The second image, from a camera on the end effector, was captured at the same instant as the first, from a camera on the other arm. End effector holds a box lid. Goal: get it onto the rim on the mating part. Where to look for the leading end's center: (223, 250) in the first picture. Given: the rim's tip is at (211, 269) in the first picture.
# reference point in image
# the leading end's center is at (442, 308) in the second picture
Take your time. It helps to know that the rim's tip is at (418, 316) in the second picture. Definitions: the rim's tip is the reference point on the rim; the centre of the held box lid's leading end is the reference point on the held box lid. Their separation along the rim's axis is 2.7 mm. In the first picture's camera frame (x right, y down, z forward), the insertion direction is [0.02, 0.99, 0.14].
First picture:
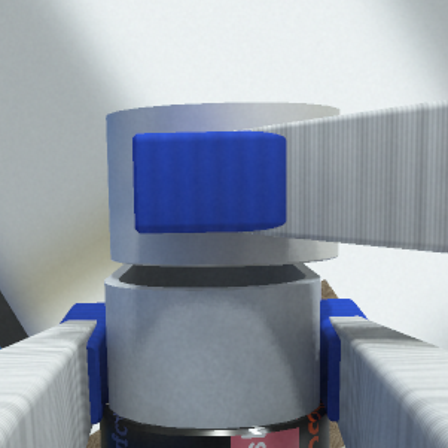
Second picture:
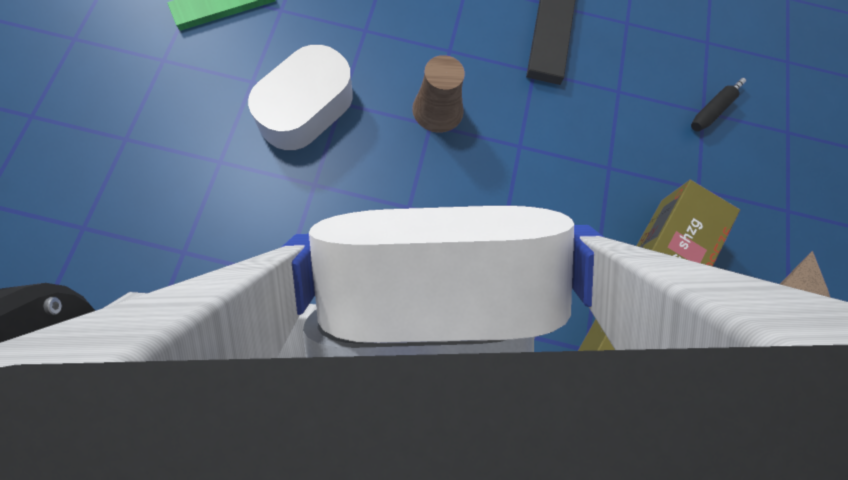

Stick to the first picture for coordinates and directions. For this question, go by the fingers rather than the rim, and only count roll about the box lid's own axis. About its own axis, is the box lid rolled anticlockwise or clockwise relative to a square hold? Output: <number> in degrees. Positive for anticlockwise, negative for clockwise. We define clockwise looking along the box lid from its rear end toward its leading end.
0

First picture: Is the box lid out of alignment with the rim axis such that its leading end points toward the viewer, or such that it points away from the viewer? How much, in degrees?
0°

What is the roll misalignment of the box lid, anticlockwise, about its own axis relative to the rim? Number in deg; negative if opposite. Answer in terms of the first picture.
-1

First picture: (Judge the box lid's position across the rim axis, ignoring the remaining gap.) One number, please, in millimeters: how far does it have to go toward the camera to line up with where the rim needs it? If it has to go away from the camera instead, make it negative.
+6 mm

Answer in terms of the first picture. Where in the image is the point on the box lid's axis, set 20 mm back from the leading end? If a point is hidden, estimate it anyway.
(222, 133)

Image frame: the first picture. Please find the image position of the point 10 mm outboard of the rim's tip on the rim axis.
(210, 208)

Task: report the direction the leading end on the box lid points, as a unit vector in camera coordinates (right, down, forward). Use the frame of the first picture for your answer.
[0.02, 0.99, 0.14]

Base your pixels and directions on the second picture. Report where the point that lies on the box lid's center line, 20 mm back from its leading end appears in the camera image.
(440, 229)

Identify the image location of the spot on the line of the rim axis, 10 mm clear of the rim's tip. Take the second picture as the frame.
(417, 278)

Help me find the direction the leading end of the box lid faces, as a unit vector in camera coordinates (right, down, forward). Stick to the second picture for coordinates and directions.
[0.04, 0.97, 0.25]

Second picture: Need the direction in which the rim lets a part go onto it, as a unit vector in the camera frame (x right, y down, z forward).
[0.04, 0.97, 0.25]

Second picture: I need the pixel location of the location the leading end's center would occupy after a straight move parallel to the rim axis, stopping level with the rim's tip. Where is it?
(443, 319)

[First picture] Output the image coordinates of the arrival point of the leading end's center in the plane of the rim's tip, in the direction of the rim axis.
(223, 265)
